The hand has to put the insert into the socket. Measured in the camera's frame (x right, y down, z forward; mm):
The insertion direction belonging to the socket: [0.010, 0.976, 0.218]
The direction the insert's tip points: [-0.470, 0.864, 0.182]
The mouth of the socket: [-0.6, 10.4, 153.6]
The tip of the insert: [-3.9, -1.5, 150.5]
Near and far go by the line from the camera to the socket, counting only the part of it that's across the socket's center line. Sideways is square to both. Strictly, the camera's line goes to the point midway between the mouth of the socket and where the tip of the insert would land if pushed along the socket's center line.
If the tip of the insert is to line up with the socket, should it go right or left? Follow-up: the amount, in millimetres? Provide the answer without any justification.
3 mm right
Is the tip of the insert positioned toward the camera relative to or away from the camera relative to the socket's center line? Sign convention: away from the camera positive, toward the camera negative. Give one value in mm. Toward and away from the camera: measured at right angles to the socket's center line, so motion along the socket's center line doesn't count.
0
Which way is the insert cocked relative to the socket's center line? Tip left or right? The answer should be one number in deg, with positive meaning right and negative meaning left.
-29
